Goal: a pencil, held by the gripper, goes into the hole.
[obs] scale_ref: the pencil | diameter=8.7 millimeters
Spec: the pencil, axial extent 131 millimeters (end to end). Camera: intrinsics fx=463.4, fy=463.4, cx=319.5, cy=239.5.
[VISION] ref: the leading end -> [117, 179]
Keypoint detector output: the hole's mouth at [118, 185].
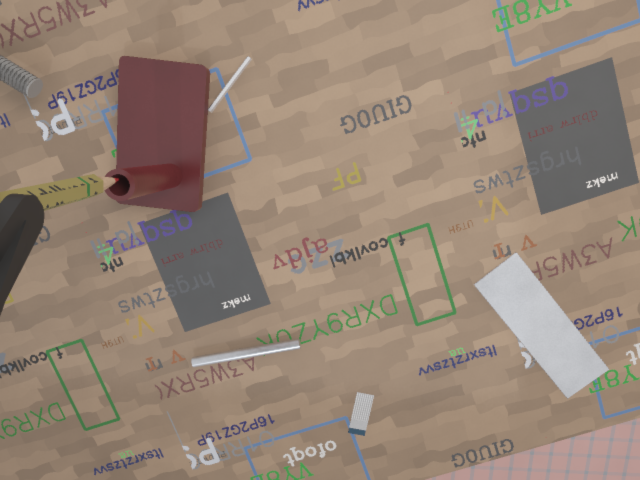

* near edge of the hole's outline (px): [129, 183]
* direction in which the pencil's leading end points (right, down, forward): [0.02, -0.23, 0.97]
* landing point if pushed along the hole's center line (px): [118, 179]
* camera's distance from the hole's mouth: 21.6 cm

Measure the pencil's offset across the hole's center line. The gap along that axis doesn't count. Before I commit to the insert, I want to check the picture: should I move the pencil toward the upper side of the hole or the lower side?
Move it toward the lower side in the picture.

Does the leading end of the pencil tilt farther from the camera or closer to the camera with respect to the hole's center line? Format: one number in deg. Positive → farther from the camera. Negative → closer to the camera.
-1

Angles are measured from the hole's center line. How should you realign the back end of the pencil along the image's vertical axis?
Tilt it up
